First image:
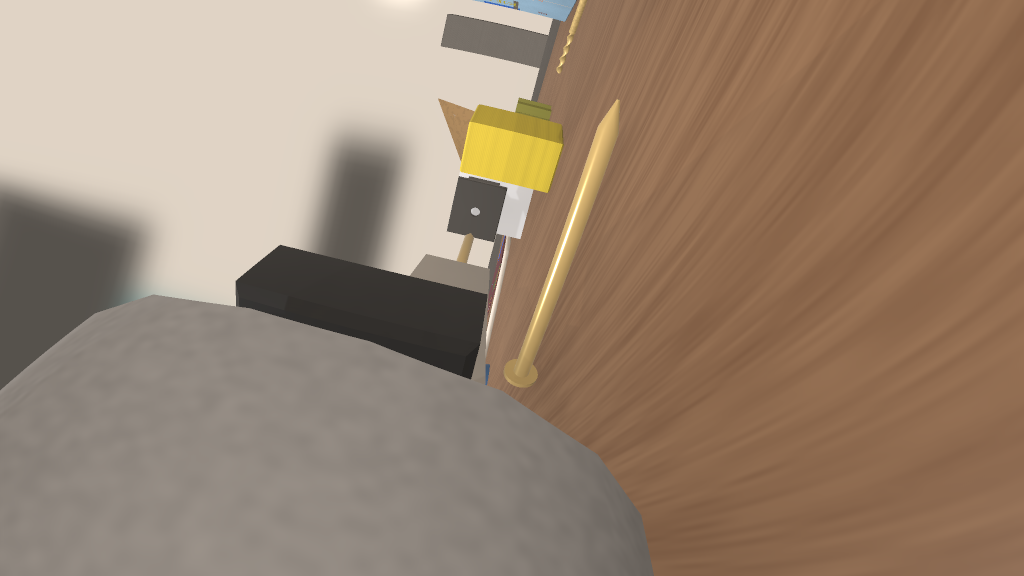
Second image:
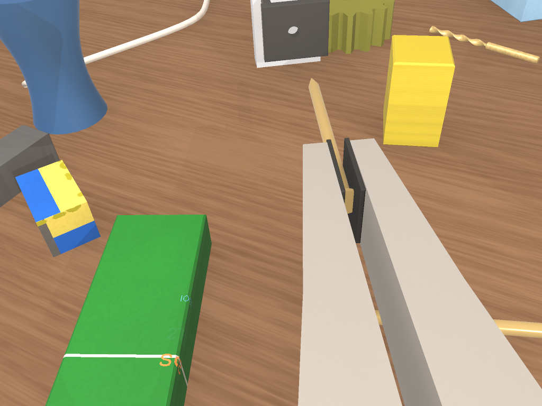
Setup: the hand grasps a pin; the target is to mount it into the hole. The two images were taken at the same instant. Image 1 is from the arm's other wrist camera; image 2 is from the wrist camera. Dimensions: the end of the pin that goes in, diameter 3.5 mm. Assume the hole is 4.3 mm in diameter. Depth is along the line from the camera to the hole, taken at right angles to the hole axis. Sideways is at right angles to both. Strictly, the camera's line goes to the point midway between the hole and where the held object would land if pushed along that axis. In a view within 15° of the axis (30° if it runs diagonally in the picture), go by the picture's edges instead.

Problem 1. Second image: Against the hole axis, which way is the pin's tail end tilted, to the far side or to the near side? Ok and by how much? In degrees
1 deg to the near side
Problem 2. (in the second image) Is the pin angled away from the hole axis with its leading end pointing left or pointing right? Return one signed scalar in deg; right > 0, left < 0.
+3
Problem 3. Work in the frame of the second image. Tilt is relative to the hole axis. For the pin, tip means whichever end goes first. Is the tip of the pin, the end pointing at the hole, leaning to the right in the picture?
Yes
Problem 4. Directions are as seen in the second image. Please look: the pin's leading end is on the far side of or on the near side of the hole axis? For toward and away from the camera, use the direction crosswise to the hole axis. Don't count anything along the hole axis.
far side
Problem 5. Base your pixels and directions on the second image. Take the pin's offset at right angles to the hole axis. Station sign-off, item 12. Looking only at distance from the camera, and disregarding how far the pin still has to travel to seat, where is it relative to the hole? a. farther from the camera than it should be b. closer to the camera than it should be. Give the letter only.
a
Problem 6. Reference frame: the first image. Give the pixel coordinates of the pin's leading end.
(470,233)
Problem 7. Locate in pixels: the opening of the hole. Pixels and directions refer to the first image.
(475,212)
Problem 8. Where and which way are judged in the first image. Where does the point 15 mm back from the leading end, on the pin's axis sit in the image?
(466,247)
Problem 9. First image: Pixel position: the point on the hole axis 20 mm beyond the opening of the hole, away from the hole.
(471,223)
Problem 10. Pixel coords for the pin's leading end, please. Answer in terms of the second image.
(311,78)
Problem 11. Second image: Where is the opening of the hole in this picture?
(293,31)
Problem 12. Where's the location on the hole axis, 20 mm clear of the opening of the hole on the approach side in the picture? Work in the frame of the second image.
(303,55)
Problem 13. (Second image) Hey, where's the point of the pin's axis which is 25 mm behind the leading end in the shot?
(323,119)
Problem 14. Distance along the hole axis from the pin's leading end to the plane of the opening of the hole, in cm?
3.51 cm
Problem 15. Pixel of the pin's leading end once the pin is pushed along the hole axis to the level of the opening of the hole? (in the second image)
(293,34)
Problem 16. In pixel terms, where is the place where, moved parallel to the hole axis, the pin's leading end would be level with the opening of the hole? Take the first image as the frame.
(477,212)
